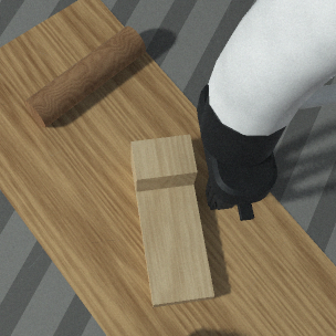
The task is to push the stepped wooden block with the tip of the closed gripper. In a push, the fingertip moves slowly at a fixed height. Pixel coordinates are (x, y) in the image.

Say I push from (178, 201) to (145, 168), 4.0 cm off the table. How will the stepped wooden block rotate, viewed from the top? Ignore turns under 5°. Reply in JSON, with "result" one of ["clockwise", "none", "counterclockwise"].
{"result": "none"}
